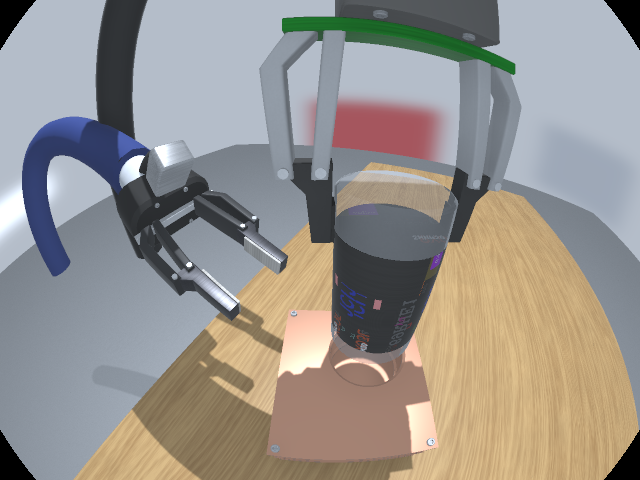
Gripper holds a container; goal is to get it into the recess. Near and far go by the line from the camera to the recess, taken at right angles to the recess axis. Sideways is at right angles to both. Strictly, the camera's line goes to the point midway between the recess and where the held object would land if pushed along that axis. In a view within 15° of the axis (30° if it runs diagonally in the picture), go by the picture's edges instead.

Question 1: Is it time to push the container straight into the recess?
Not yet. Shift the container 2 mm right and 1 mm toward the camera. Then slide it straight in.
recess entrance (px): [367, 351]
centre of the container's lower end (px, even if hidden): [371, 330]
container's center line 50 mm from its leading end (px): [382, 280]
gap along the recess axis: 30 mm
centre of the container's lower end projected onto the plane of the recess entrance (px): [365, 350]
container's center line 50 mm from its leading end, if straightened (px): [383, 281]
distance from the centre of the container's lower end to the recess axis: 2 mm
